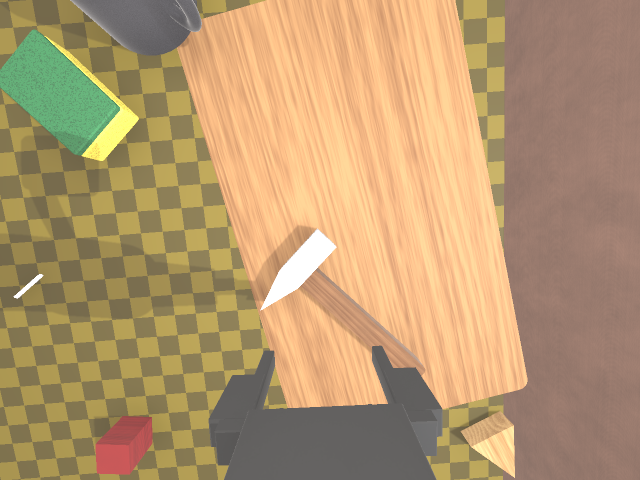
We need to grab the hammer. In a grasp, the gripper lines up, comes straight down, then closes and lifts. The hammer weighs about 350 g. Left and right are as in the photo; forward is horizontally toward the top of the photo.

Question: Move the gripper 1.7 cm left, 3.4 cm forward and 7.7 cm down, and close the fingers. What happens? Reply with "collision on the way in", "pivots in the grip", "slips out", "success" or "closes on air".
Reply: success

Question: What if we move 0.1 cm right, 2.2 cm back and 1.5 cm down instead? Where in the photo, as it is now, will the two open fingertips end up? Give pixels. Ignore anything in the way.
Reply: (281, 375) and (367, 371)

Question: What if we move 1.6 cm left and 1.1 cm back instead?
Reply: (250, 374) and (346, 370)
